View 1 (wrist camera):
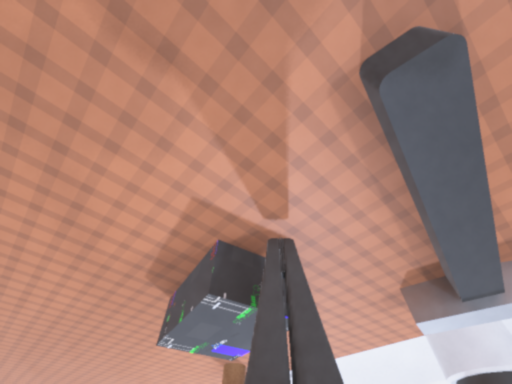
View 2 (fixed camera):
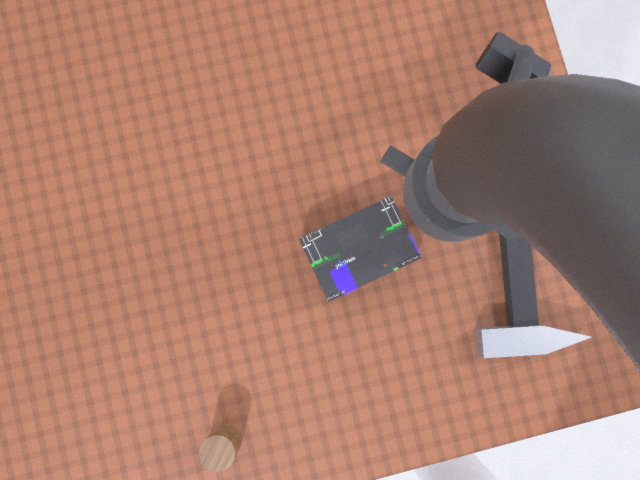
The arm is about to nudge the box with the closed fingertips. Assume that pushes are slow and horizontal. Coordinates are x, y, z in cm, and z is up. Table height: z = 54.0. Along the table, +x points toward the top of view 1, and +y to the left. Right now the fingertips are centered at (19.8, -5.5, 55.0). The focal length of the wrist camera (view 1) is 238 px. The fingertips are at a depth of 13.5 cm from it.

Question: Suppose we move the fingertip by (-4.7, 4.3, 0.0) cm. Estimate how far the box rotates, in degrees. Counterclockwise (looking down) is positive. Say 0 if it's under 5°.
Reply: 25

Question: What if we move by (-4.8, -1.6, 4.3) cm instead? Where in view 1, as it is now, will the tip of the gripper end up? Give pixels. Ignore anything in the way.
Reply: (307, 356)
